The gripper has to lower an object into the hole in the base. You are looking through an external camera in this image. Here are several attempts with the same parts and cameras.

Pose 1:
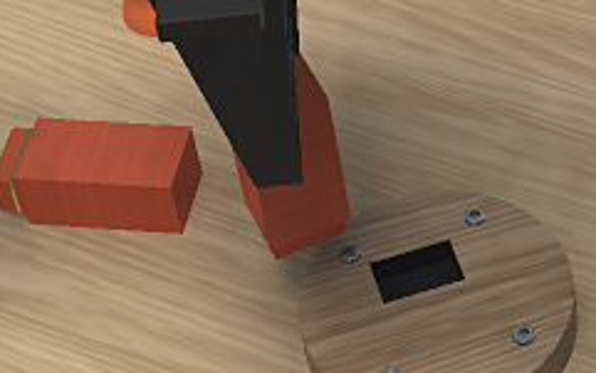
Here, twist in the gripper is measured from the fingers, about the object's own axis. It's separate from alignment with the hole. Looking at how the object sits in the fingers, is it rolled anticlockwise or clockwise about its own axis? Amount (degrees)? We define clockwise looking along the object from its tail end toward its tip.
22 deg anticlockwise
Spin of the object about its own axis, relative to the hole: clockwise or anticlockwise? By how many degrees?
8 deg anticlockwise
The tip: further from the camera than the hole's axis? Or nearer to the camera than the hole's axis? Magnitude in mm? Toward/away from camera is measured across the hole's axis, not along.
16.4 mm further
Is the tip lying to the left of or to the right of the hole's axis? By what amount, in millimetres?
24.6 mm left
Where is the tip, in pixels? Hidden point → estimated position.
[302, 231]
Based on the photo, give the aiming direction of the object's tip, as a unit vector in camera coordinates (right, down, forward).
[0.10, 0.75, 0.66]

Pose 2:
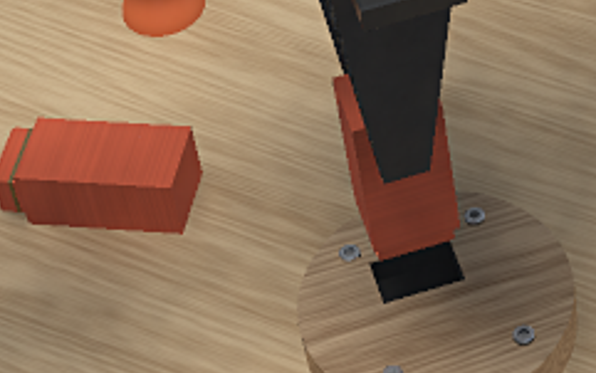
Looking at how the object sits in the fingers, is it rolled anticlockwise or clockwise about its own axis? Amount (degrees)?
0 deg
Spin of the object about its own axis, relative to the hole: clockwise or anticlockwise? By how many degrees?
0 deg
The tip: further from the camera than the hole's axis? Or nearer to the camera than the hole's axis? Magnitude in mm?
0.0 mm
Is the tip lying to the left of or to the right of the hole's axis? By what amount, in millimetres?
0.0 mm
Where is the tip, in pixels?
[410, 233]
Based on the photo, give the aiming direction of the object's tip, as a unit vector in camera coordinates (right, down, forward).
[0.09, 0.73, 0.68]

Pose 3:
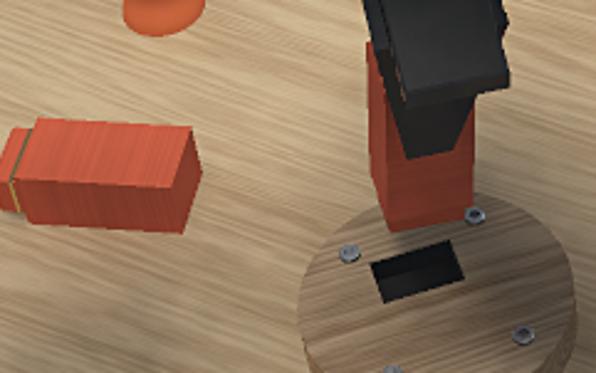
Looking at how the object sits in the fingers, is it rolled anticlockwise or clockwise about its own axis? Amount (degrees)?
2 deg anticlockwise
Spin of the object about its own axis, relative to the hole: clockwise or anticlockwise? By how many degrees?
1 deg clockwise
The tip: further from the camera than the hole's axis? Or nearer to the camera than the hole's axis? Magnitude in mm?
7.0 mm further
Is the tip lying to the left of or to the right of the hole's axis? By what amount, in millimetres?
3.3 mm right
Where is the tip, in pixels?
[421, 210]
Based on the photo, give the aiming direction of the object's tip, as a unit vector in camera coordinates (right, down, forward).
[-0.01, 0.78, 0.63]

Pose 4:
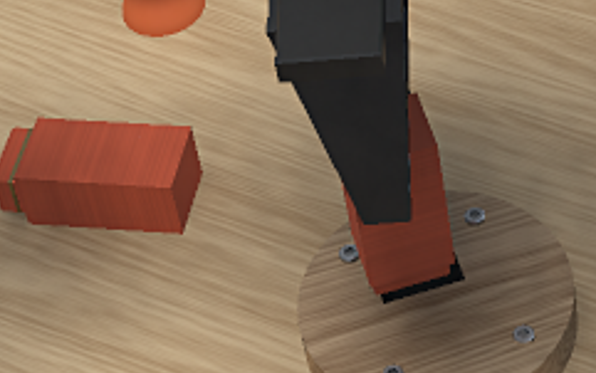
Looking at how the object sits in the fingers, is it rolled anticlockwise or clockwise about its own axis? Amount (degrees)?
15 deg anticlockwise
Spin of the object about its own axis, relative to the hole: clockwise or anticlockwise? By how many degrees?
0 deg
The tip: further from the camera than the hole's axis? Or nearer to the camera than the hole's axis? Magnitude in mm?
0.5 mm nearer
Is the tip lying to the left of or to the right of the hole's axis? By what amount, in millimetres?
2.3 mm left
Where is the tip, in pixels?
[406, 268]
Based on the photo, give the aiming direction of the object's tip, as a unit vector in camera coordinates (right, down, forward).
[0.09, 0.73, 0.68]

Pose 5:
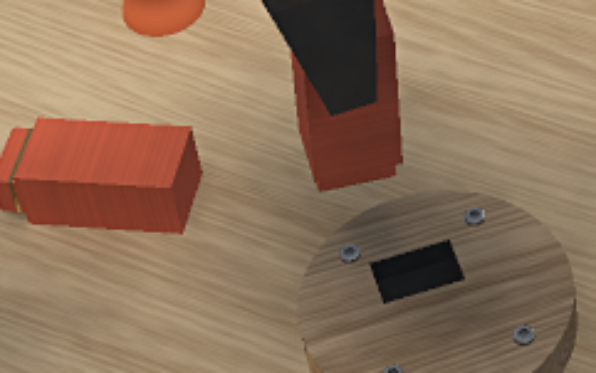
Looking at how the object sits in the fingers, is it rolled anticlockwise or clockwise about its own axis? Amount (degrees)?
1 deg clockwise
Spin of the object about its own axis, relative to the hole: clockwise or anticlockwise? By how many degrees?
2 deg clockwise
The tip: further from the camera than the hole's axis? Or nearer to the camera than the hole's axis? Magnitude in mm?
8.8 mm further
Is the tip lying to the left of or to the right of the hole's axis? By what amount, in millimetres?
10.5 mm left
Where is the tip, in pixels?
[352, 167]
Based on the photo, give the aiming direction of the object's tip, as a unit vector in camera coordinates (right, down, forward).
[0.03, 0.75, 0.66]

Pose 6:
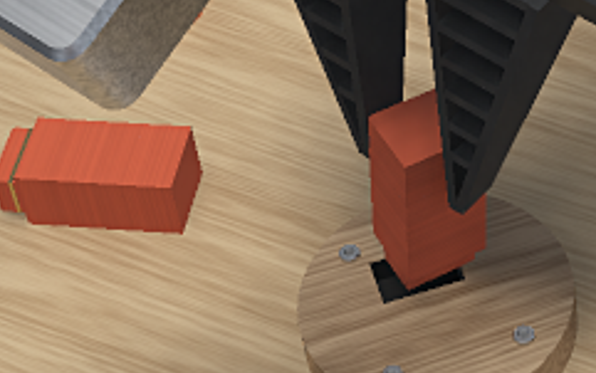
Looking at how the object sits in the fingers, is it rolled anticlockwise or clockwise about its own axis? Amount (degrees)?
22 deg clockwise
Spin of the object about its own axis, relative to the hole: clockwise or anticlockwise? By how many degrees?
13 deg anticlockwise
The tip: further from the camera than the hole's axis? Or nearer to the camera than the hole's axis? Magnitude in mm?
2.0 mm further
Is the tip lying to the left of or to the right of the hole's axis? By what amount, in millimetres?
3.4 mm right
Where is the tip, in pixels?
[429, 259]
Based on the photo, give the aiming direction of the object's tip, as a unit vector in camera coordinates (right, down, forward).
[0.01, 0.72, 0.69]

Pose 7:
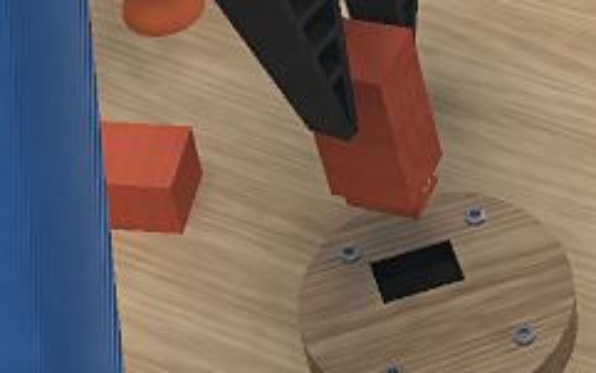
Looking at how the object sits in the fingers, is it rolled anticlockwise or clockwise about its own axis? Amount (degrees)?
8 deg anticlockwise
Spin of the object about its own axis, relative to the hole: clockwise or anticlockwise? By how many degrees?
39 deg clockwise
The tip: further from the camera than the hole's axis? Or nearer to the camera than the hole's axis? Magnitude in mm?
2.2 mm further
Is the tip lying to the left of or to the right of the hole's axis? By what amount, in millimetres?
2.5 mm left
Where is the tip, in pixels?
[392, 195]
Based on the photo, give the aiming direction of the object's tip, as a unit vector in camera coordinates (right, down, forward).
[0.16, 0.73, 0.66]

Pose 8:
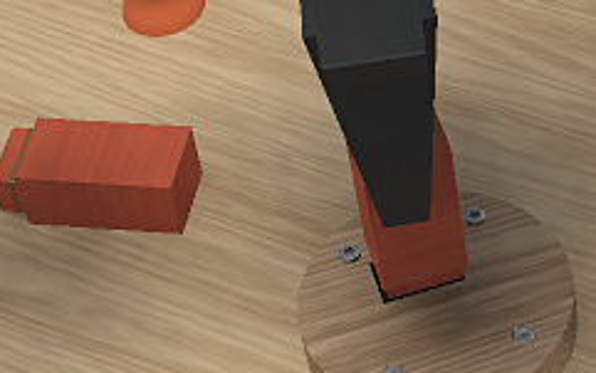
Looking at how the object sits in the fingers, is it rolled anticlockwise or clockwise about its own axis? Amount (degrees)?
10 deg anticlockwise
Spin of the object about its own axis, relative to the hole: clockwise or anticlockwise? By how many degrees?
0 deg
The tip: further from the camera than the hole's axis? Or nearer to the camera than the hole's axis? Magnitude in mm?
0.3 mm nearer
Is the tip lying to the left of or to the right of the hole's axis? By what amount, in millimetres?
0.5 mm right
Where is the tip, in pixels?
[419, 271]
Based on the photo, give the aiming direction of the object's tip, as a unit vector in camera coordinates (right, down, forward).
[0.09, 0.73, 0.68]
